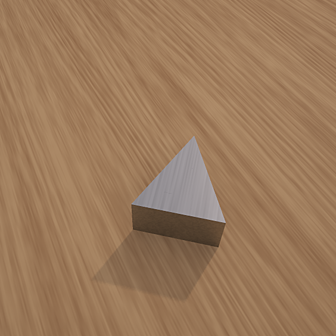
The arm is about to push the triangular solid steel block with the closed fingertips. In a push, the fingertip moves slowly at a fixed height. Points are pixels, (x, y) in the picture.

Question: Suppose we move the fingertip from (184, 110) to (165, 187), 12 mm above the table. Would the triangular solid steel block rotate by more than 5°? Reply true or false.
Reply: false
